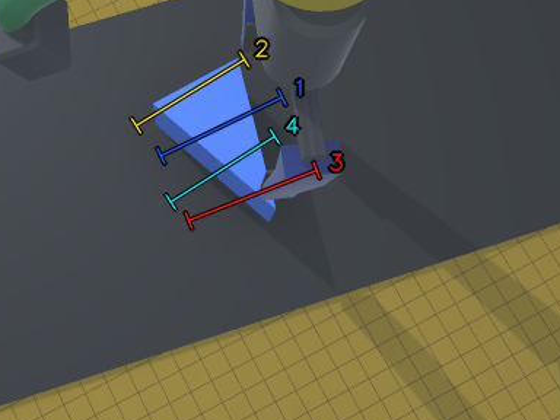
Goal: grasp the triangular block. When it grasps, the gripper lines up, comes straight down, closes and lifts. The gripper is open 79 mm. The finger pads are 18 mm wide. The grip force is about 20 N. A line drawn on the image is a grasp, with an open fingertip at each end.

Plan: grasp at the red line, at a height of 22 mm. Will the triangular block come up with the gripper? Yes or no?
Yes
